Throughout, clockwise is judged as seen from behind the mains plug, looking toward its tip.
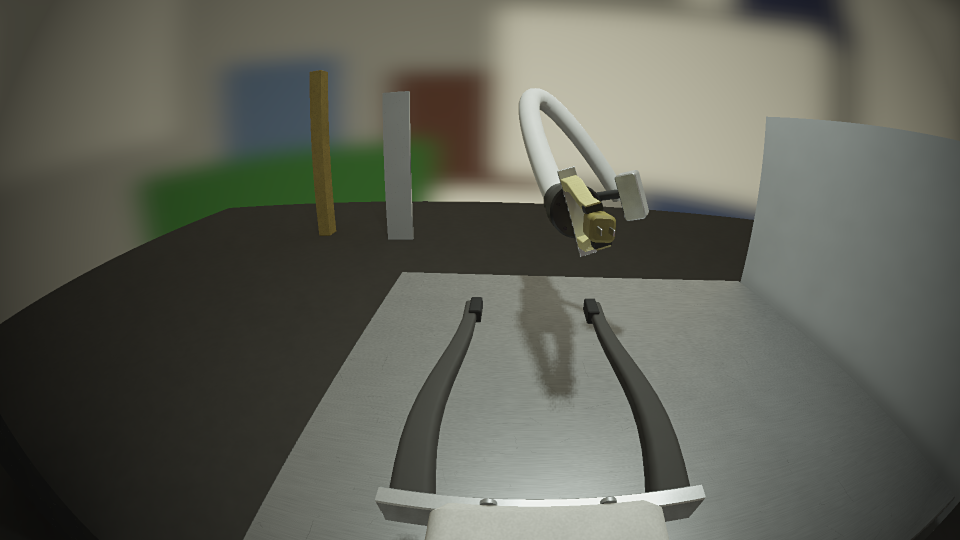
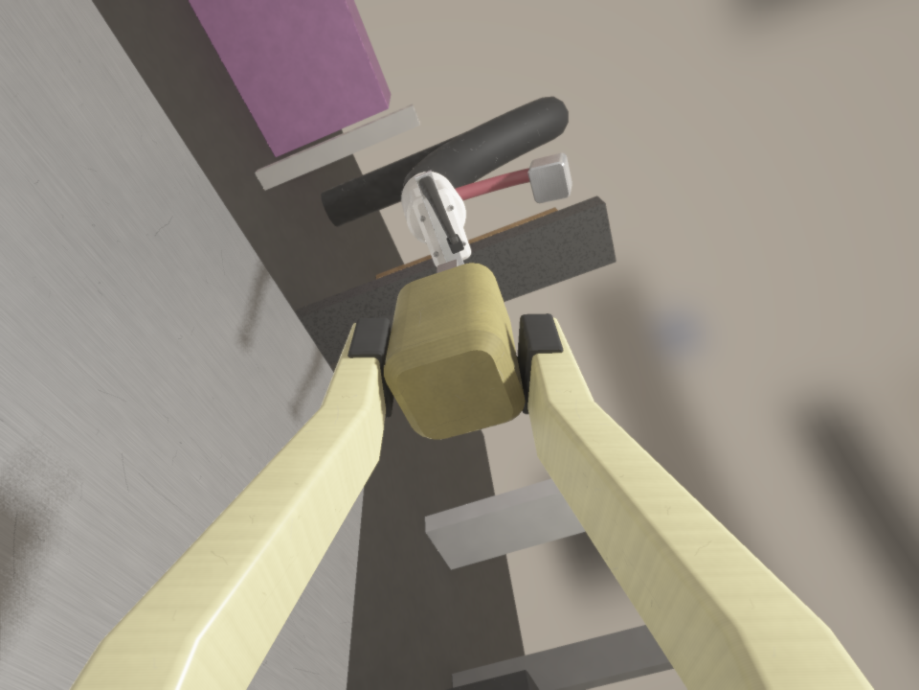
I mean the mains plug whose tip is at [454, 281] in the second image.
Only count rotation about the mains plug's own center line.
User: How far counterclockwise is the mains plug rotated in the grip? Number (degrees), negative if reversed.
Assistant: 19
